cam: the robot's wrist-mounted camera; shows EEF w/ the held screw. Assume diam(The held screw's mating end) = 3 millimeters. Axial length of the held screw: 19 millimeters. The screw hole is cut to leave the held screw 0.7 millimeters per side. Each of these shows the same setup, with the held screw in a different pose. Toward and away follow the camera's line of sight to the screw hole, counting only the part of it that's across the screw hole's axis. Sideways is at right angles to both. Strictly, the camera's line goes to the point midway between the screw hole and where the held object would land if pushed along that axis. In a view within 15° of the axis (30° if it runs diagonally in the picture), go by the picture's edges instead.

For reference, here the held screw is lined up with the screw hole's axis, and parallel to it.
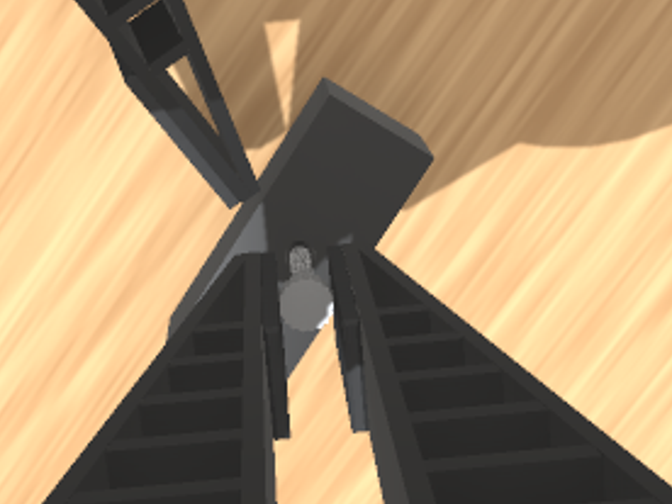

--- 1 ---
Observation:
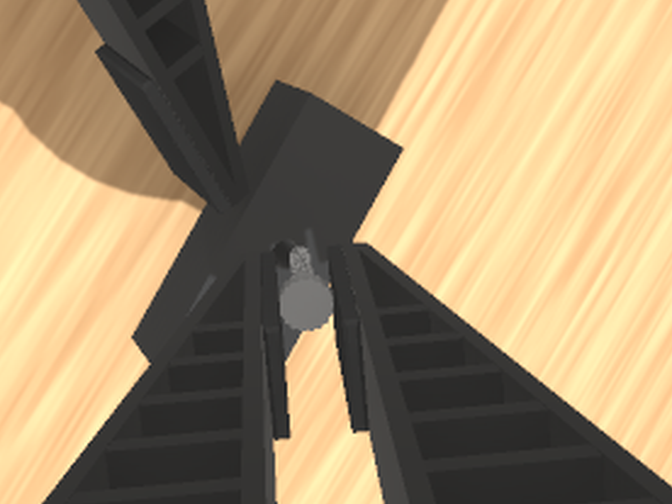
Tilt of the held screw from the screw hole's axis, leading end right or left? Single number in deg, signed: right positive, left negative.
19
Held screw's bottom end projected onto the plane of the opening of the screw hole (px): [292, 250]

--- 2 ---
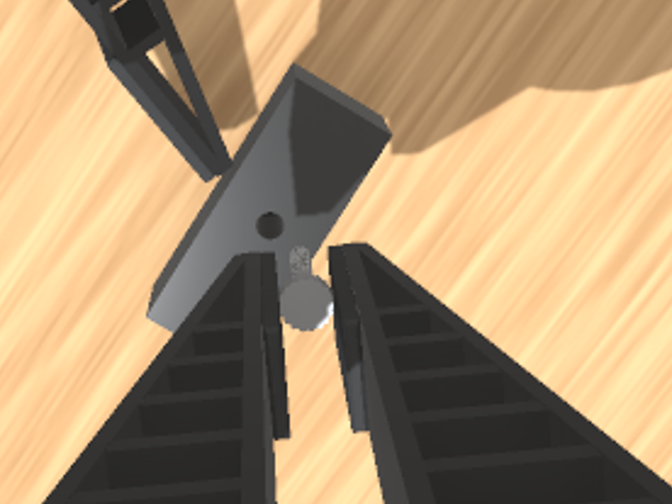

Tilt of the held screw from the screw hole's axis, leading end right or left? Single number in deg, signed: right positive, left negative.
0
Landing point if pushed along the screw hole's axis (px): [295, 223]

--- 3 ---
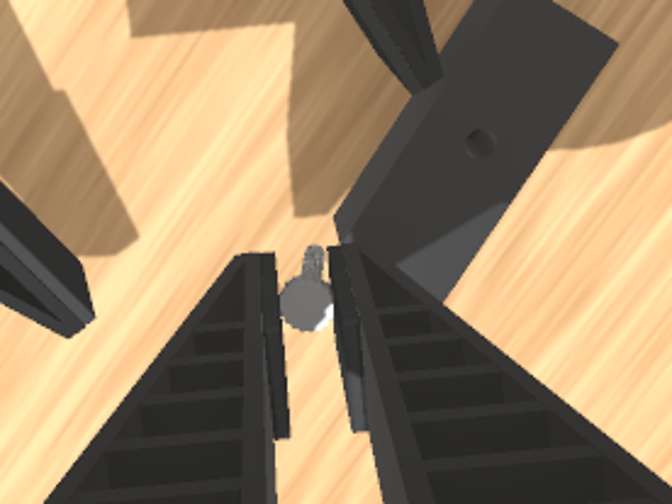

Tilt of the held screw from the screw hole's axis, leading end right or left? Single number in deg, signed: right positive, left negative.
7
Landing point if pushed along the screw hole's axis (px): [314, 250]

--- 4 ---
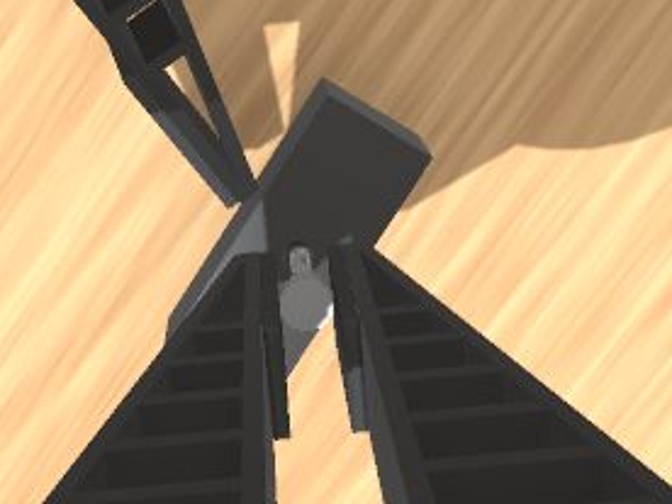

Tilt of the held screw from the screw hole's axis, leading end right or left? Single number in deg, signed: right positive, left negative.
0
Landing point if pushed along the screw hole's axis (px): [299, 255]

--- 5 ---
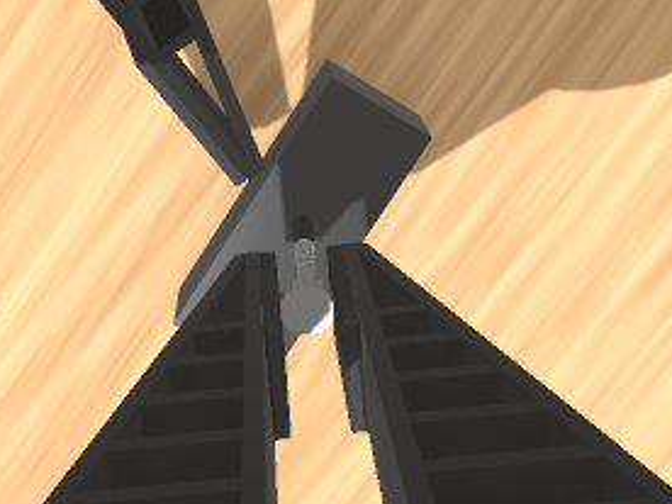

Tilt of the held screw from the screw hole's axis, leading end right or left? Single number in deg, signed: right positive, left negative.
2
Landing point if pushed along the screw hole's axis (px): [302, 228]

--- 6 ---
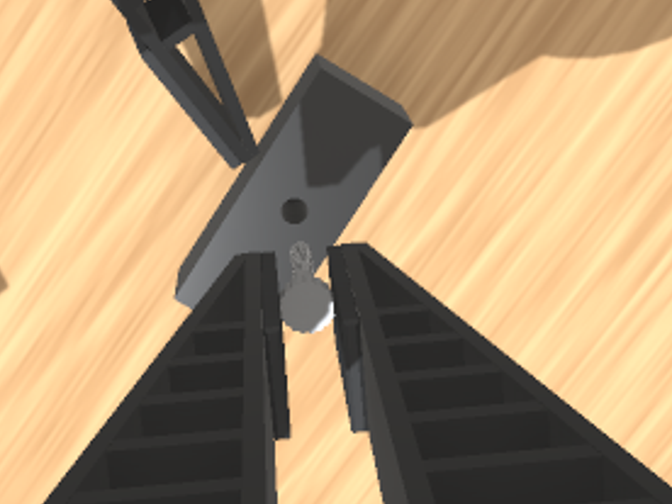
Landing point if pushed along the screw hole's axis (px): [294, 204]

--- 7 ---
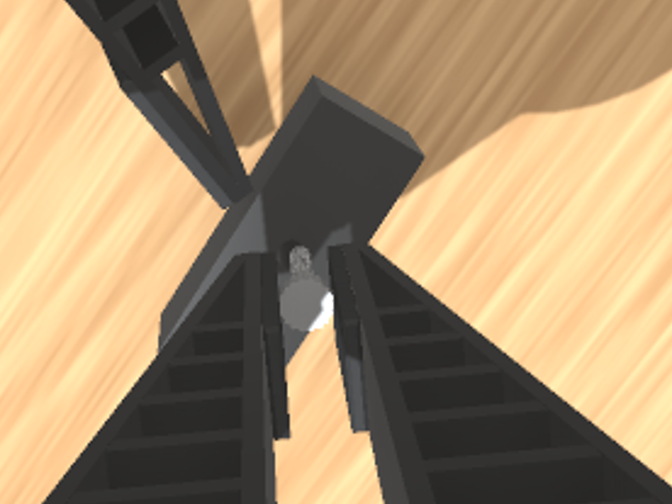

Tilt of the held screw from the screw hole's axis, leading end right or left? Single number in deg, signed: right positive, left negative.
2
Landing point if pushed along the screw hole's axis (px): [299, 252]
